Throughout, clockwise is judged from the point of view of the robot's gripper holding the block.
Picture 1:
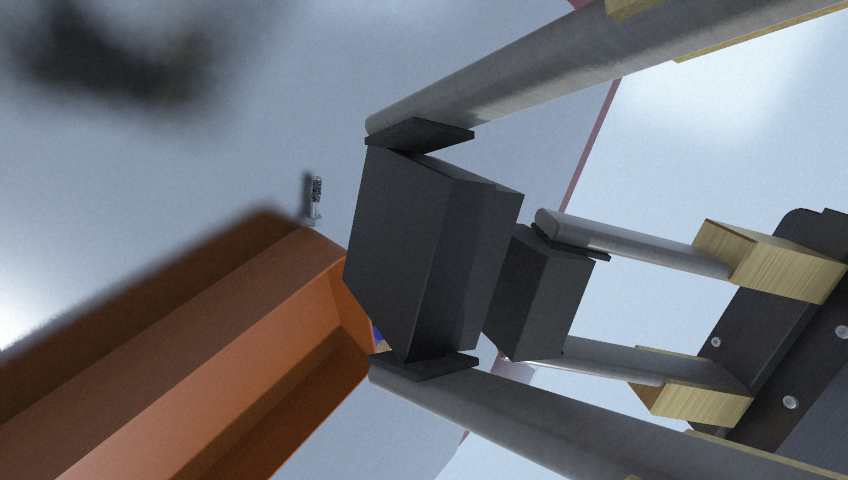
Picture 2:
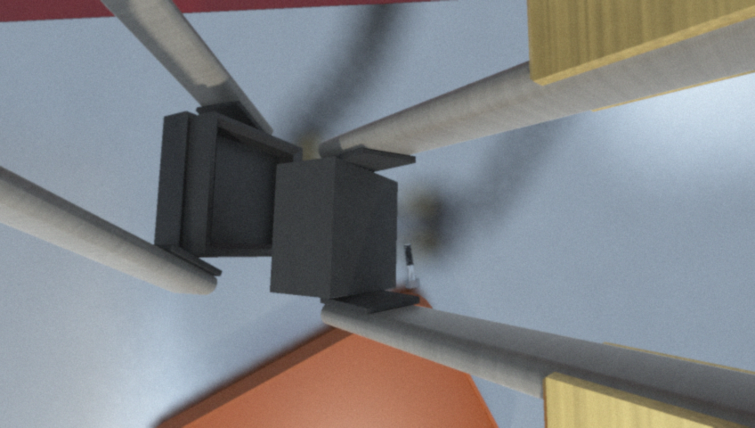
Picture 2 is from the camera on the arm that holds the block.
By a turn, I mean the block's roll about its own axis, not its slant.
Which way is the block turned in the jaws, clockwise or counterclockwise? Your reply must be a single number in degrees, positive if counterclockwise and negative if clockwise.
-5

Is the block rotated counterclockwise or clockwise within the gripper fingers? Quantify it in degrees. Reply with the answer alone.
5° clockwise
